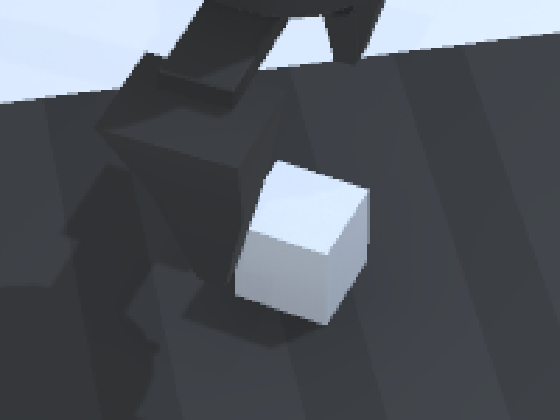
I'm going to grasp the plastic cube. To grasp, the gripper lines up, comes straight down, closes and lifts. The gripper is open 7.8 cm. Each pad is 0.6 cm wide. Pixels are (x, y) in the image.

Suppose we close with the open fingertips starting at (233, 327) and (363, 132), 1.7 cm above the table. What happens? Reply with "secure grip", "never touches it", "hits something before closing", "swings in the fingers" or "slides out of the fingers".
secure grip
